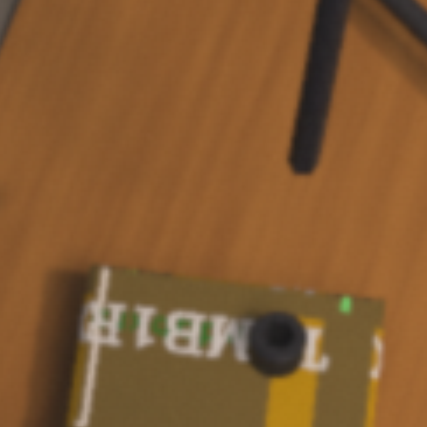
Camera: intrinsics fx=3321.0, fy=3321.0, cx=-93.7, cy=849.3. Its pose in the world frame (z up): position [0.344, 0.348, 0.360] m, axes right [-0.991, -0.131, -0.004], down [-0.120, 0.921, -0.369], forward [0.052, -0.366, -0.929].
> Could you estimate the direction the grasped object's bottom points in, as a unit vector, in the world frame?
[0.00, 0.00, -1.00]
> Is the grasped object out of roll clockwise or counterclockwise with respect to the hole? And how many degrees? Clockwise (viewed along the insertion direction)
Hard to tell from this view: somewhere between 27° clockwise and 6° counterclockwise. I'd look again from closer, or from another side.
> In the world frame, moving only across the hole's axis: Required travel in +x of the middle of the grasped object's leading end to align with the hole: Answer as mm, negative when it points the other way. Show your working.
Move right ≈ 1.0 mm, along [-1.00, 0.08, 0.00]
Move away from the camera ≈ 2.6 mm, along [-0.08, -1.00, 0.00]
x: 1.0 × -1.0 + 2.6 × -0.08 = -1.2 mm
Answer: -1.2
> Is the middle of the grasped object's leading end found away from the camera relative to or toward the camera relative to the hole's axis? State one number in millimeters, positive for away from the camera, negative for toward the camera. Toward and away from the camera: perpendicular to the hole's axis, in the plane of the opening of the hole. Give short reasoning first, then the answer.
Bottom at [302, 164], hole at [279, 334]
Gap along the axis ≈ 39.7 mm
Pushed straight in, it lands at [267, 351]
Its miss has a component of 18.7 px toward the camera
Scale that way ≈ 7.3 px/mm
Offset = 18.7 / 7.3 = 2.6 mm
Answer: -2.6
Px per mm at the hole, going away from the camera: 7.3
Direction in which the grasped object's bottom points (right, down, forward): [0.00, 0.37, 0.93]
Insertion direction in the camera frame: [0.00, 0.37, 0.93]
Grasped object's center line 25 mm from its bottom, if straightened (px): [329, 25]
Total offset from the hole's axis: 2.8 mm
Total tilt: 0°
